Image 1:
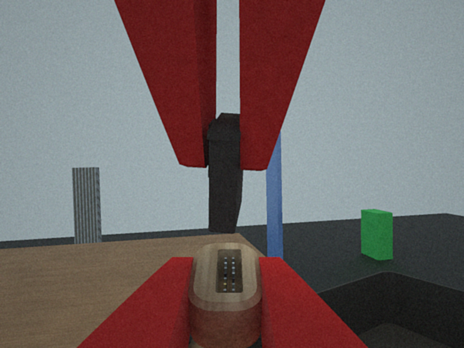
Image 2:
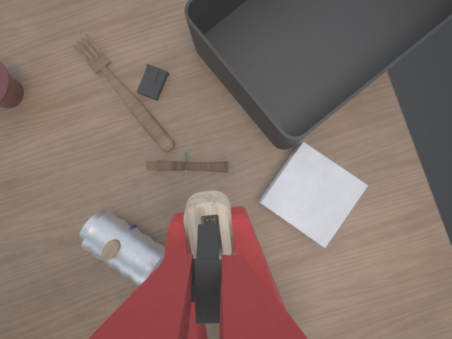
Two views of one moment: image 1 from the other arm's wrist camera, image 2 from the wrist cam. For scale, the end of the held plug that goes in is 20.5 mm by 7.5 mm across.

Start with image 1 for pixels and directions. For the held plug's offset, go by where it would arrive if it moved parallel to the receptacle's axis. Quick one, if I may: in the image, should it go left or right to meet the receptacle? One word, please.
right
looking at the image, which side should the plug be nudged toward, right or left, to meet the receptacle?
right
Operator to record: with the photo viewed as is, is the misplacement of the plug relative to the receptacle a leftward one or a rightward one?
Leftward
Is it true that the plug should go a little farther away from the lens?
No
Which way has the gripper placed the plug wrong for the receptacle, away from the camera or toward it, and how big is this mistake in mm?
Away from the camera, 4.4 mm.
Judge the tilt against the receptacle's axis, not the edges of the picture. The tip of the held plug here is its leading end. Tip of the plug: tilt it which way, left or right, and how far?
2° to the right
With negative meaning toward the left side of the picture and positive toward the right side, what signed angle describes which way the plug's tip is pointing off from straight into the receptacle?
-2°
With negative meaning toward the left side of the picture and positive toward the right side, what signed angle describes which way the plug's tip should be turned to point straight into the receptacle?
+2°
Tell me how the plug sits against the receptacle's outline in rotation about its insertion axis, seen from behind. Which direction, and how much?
Clockwise, 7 degrees
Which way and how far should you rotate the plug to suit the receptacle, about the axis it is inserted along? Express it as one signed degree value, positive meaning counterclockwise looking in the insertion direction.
+7°
